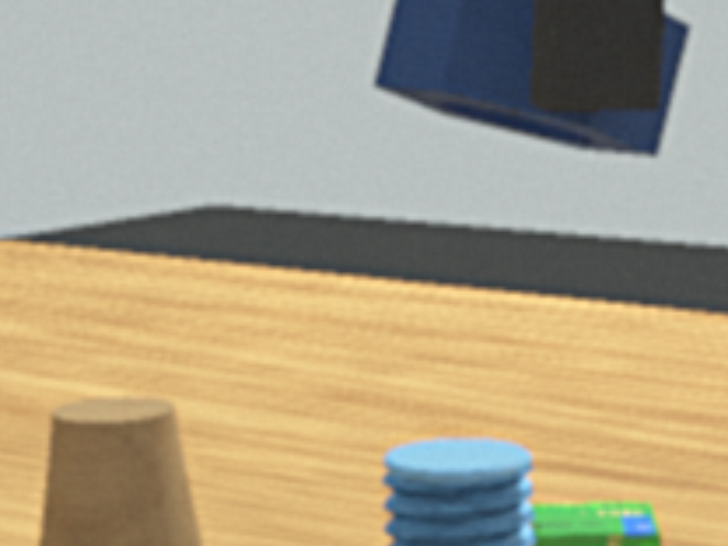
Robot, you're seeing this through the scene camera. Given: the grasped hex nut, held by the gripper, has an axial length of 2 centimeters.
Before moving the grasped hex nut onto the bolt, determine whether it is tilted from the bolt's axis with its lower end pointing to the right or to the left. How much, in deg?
left, 15°

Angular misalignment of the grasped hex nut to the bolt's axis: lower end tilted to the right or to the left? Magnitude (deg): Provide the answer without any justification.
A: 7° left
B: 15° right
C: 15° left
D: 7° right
C

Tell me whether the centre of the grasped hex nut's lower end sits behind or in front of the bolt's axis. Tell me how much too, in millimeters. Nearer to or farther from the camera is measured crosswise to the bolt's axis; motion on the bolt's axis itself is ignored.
Hard to tell from this view: somewhere between 4.0 mm in front and 6.0 mm behind. A closer look or another angle would help.

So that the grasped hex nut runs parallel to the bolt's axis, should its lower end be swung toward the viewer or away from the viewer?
away

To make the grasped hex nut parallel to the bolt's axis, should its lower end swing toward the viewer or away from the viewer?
away
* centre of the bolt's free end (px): (457, 454)
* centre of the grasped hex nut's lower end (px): (514, 122)
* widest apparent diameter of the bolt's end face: 140 px
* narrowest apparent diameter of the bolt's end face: 32 px
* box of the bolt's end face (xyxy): [386, 438, 527, 470]
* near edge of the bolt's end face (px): (456, 470)
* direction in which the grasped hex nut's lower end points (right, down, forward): [-0.24, 0.97, 0.02]
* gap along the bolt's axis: 50.6 mm
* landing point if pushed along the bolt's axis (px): (520, 449)
